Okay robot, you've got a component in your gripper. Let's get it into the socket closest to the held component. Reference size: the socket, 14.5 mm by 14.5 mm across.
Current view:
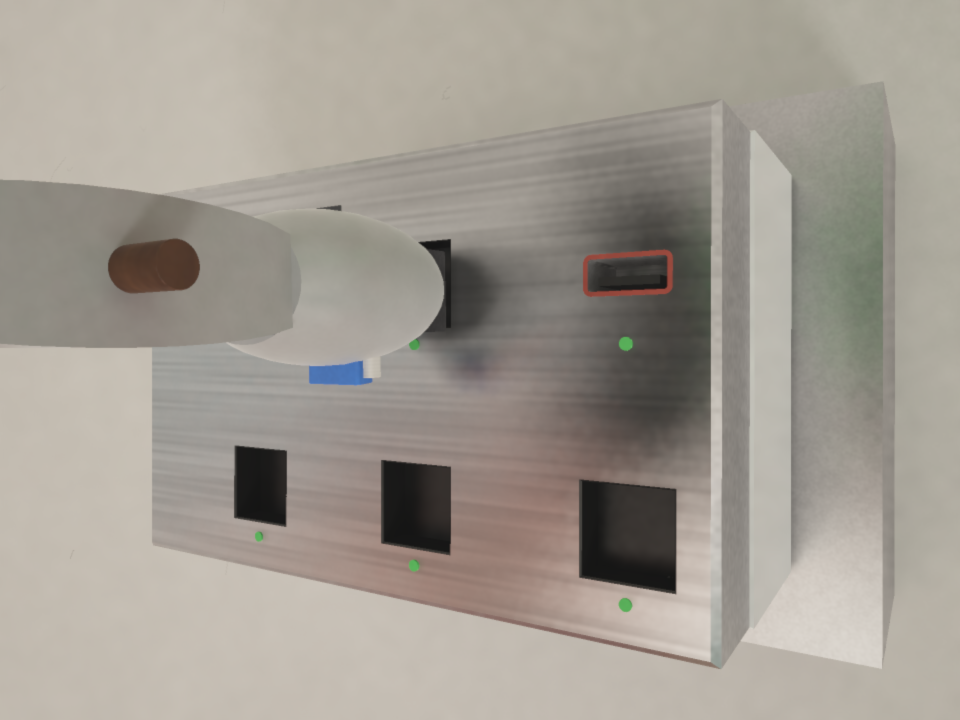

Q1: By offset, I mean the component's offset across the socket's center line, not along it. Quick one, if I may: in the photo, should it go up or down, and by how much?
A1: Up, 1 mm

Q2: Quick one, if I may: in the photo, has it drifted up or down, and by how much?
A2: Down, 1 mm

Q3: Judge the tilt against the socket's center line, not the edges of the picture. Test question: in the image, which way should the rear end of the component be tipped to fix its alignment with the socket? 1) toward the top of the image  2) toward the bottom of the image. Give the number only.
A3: 1

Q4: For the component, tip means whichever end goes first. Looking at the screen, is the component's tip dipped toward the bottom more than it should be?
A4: No

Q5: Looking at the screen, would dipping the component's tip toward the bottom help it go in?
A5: Yes

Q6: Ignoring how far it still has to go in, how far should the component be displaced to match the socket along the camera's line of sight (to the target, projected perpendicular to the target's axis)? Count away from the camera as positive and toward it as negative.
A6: +1 mm
